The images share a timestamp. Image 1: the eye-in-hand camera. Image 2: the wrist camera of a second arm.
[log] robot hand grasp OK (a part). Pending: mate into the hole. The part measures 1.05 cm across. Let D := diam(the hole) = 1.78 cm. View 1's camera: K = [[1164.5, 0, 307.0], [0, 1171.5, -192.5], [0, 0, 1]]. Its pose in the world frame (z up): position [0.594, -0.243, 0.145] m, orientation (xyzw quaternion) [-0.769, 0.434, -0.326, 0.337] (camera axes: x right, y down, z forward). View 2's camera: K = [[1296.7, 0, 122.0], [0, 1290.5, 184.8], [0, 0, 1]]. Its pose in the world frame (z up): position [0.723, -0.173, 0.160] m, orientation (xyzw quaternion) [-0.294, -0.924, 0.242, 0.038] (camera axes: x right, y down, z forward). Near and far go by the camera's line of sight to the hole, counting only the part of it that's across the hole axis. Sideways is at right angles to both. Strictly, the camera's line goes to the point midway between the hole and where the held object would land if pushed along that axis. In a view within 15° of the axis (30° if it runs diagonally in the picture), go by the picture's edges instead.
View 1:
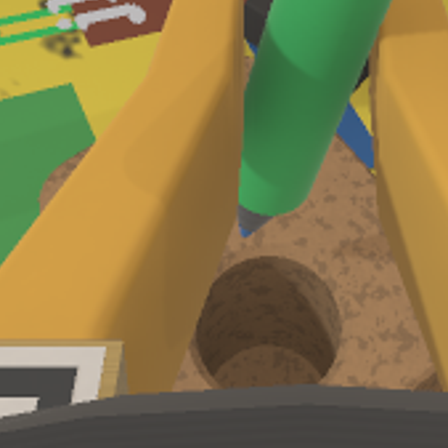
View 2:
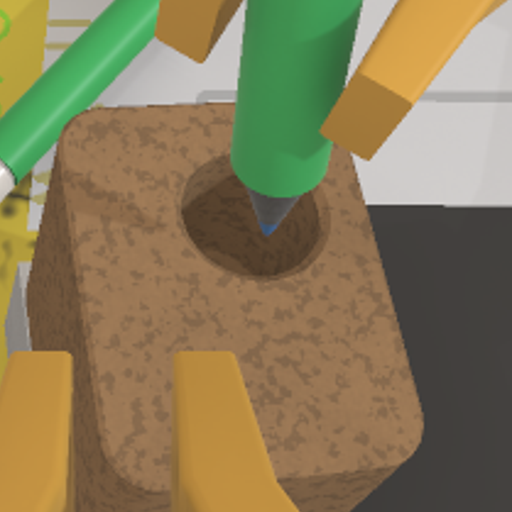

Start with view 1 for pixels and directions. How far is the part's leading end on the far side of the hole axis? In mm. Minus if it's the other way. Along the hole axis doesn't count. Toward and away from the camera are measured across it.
+7.1
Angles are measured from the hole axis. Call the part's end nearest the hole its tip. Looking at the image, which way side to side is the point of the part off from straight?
Left
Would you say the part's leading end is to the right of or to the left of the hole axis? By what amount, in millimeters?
Left, 2.9 mm
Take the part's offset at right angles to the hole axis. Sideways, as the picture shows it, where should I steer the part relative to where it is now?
Further right
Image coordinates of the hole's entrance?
(268, 322)
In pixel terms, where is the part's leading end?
(245, 233)
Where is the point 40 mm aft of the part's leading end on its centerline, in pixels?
(316, 39)
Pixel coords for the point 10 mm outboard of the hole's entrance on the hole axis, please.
(269, 285)
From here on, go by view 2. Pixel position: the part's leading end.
(267, 231)
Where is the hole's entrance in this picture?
(252, 209)
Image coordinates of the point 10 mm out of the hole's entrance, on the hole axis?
(273, 168)
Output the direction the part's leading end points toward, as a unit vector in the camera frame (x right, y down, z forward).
[0.00, 0.57, 0.82]
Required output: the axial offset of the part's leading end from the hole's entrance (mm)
8.4 mm
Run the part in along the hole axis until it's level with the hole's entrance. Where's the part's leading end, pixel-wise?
(249, 263)
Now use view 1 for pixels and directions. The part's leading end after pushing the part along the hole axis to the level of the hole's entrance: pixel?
(245, 265)
